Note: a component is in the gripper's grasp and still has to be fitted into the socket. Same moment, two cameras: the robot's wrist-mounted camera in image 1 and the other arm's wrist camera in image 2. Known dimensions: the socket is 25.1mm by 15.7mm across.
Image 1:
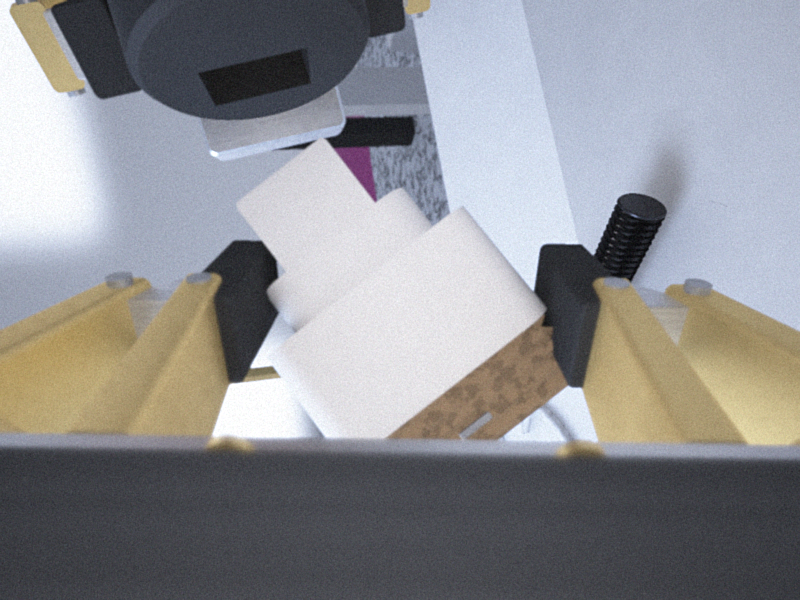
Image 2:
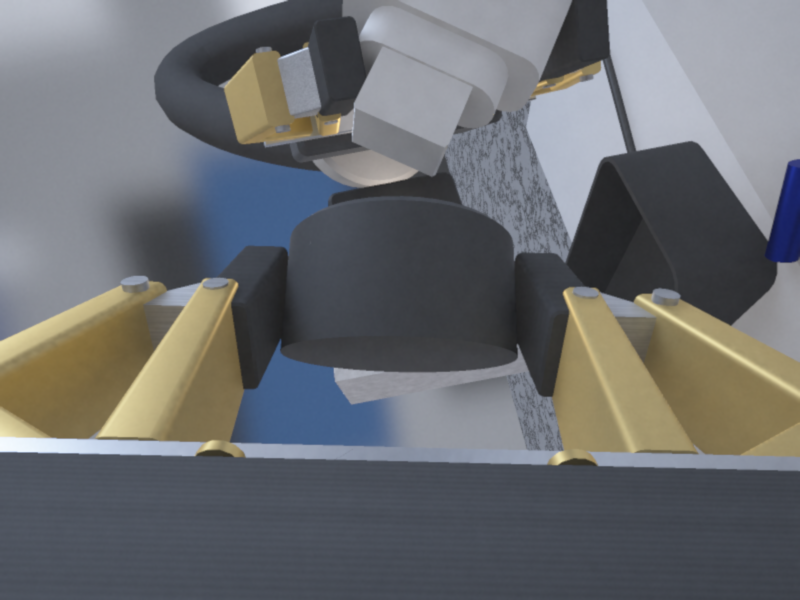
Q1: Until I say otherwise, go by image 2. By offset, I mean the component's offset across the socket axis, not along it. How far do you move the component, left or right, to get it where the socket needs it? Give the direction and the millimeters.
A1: 1 mm right
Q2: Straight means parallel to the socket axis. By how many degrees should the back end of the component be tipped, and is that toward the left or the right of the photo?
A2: 20°, toward the left.
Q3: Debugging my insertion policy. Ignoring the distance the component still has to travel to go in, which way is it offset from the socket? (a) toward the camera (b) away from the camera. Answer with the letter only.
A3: b
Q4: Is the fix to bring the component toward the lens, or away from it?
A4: Toward the lens, 2 mm.
